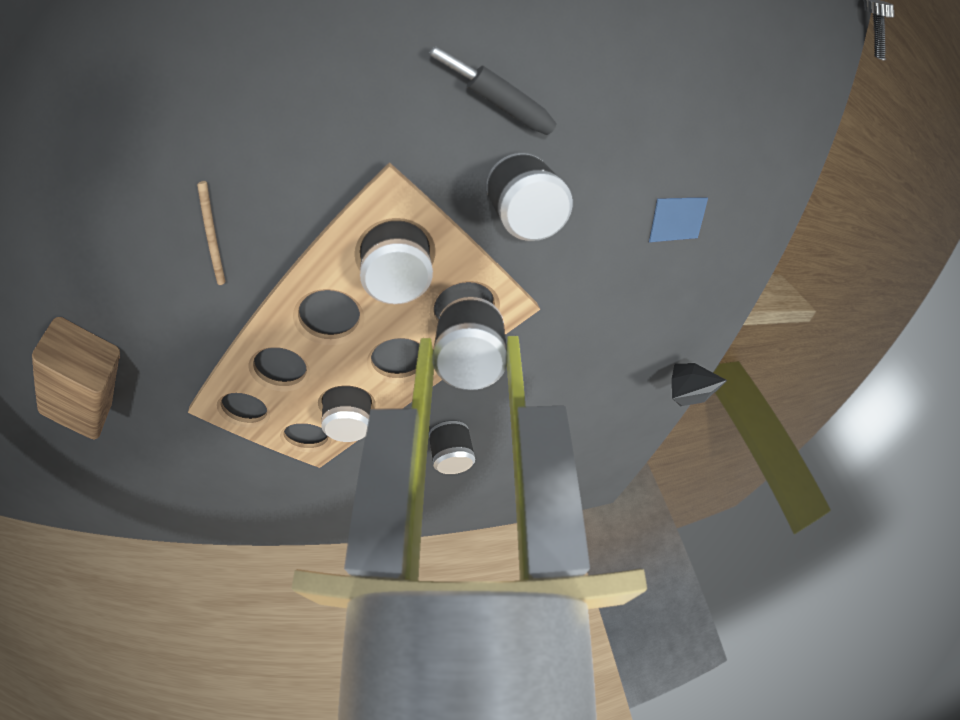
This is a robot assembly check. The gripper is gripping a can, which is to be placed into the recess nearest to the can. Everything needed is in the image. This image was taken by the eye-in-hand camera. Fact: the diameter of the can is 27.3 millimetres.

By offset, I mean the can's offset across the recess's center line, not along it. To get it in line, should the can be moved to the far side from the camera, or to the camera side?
To the far side from the camera, 7.8 mm.

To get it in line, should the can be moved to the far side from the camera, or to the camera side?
To the far side from the camera, 7.8 mm.
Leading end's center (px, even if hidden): [471, 324]
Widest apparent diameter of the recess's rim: 62 px
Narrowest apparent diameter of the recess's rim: 47 px
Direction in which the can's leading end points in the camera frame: [0.00, -0.57, 0.82]
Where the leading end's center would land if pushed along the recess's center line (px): [463, 297]
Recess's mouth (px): [465, 310]
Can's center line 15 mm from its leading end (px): [470, 344]
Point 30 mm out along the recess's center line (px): [477, 356]

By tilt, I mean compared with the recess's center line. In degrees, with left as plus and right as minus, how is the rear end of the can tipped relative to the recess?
+8.8°

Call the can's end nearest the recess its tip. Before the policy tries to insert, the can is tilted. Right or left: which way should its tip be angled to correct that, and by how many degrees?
Left, 8.8 degrees
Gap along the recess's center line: 18.6 mm
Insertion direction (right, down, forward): [-0.20, -0.71, 0.68]

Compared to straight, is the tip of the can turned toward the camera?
No

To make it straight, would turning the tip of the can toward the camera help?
Yes
